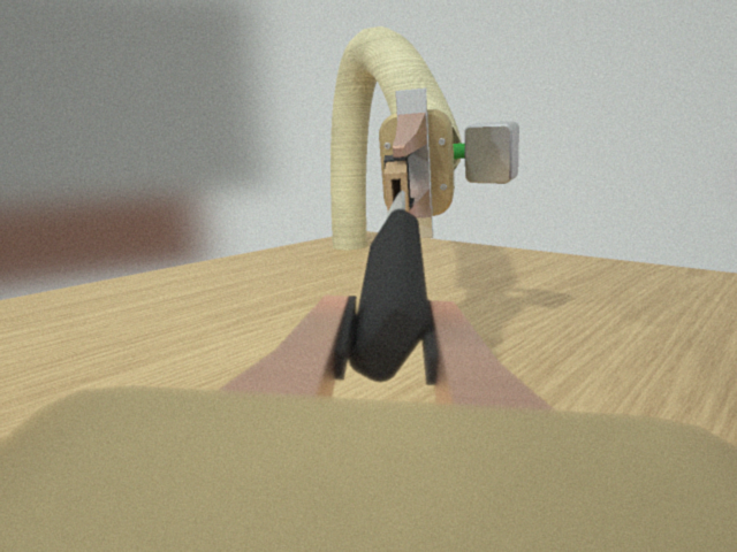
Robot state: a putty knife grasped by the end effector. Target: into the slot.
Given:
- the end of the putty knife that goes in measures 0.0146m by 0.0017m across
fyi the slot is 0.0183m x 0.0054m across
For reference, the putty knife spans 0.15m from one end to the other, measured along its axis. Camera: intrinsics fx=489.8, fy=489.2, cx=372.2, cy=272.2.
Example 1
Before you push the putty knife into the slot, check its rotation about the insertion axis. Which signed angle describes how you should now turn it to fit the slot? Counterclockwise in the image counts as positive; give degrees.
+36°

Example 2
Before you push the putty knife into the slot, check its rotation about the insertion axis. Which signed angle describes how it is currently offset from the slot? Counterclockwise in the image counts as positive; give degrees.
-36°

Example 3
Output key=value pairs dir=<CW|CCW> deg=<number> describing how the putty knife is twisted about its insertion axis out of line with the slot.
dir=CW deg=36

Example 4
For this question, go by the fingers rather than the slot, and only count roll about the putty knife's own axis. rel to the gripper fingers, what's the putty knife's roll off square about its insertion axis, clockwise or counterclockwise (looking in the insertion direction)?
clockwise

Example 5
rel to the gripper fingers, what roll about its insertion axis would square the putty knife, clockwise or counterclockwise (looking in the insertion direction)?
counterclockwise

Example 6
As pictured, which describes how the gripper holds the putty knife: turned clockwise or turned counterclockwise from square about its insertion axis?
It's held turned clockwise from square.

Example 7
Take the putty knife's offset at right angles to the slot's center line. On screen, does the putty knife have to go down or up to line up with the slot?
Down

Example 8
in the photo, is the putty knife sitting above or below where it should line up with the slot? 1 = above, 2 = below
1

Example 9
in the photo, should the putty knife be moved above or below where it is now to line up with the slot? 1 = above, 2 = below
2
